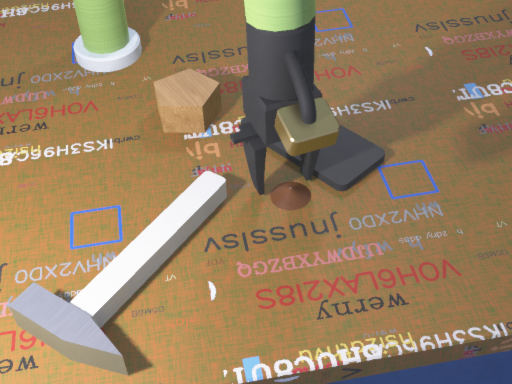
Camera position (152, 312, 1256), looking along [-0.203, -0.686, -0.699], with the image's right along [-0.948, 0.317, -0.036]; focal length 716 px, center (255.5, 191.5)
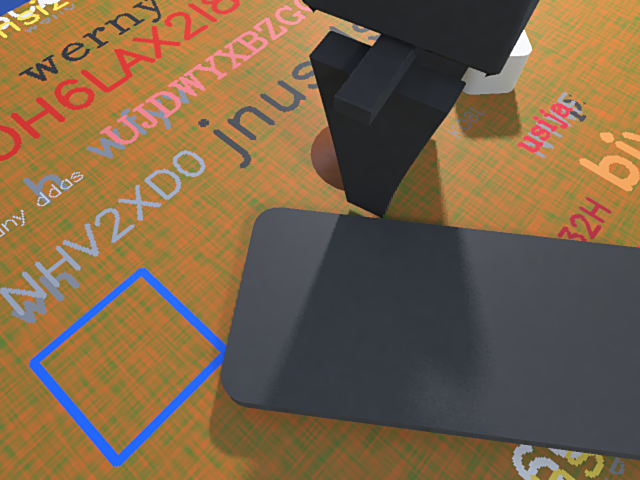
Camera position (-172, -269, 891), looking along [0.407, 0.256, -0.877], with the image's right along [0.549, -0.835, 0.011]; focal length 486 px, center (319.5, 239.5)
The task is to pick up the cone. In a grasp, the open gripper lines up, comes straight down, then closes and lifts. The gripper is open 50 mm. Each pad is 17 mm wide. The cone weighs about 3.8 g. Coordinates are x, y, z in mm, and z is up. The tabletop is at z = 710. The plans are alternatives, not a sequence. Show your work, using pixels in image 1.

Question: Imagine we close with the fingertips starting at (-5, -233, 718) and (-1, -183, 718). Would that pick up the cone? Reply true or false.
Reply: Open fingertips: (252, 181) and (263, 213)
Their height above the table: 8 mm
Way in: clear.
Between the pads: nothing. They close 21 mm to the side of it.
Answer: false

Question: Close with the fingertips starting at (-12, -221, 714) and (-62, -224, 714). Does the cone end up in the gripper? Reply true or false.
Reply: Open fingertips: (261, 189) and (303, 176)
Their height above the table: 4 mm
Way in: clear.
The fingers overlap it by 3 mm from their tips.
They meet a corner or a slope.
That's too steep for friction to hold.
Answer: false
